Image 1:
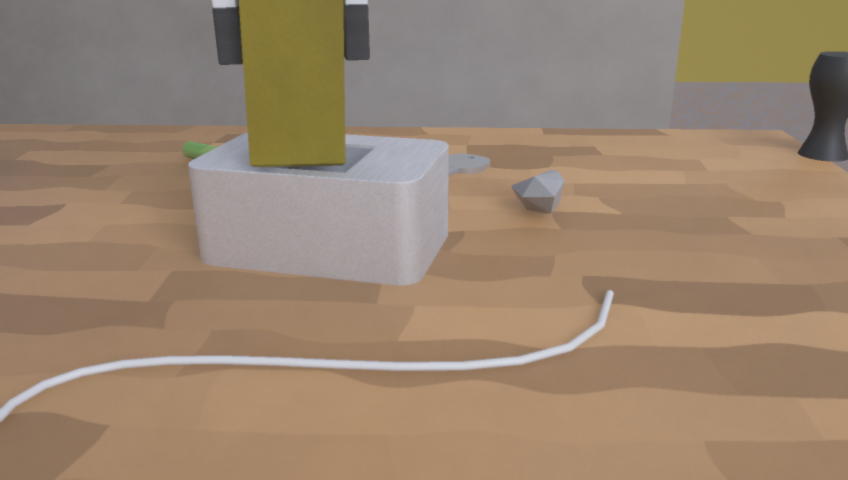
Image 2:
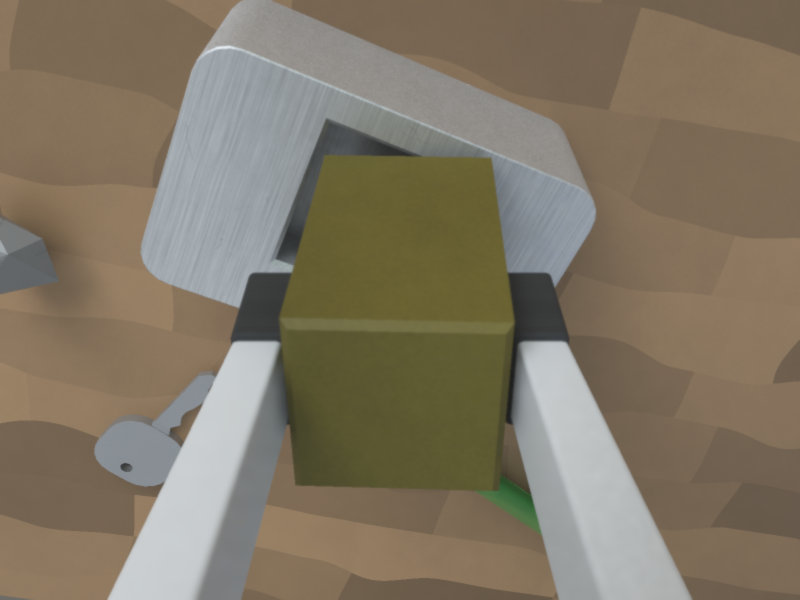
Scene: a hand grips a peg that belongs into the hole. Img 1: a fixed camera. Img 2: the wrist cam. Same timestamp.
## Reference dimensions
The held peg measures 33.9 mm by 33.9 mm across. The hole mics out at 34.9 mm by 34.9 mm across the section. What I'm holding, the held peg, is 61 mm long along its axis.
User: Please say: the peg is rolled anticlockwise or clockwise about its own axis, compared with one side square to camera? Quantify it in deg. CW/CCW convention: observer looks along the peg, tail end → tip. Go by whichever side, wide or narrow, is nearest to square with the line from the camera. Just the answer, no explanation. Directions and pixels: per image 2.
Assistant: Anticlockwise, 3 deg
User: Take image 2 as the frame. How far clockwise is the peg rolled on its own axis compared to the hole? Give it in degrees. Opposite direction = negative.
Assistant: -23
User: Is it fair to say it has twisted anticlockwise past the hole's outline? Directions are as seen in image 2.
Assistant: Yes
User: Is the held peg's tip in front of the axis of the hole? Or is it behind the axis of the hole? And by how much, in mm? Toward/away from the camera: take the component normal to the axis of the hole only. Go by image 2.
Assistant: Behind, 0.1 mm
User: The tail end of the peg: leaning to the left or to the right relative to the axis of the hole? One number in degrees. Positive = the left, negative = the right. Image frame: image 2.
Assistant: 2
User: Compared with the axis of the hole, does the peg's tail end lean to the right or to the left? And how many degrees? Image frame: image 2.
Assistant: Left, 2 deg
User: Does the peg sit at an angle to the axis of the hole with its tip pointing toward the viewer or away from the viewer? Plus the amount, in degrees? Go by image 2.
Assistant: 0 deg
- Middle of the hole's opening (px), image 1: (316,155)
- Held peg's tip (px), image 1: (298,154)
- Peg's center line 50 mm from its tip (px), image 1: (293,17)
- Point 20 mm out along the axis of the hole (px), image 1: (313,103)
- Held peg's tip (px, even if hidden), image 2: (407,227)
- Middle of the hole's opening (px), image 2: (376,224)
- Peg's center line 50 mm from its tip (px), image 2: (399,370)
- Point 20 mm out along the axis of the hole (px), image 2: (374,272)
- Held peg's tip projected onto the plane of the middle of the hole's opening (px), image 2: (407,225)
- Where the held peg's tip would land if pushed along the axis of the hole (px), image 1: (298,156)
